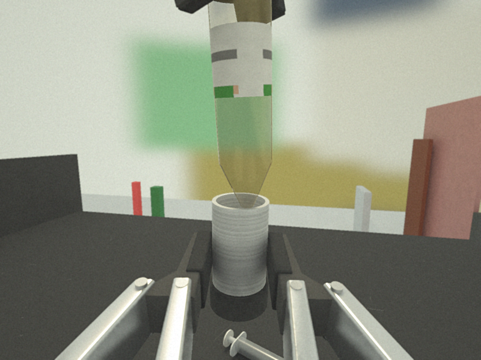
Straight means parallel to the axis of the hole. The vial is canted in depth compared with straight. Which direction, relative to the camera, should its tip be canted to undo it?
Toward the camera

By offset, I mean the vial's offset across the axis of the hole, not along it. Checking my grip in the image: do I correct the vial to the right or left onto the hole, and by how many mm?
Left, 3 mm

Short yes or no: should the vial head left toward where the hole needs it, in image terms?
Yes

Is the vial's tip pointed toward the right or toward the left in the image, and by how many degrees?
Toward the right, 3°

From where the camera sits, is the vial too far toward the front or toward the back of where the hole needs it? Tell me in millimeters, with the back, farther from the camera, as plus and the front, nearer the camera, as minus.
-10 mm

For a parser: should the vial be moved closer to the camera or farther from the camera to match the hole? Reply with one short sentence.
It should be moved farther from the camera.
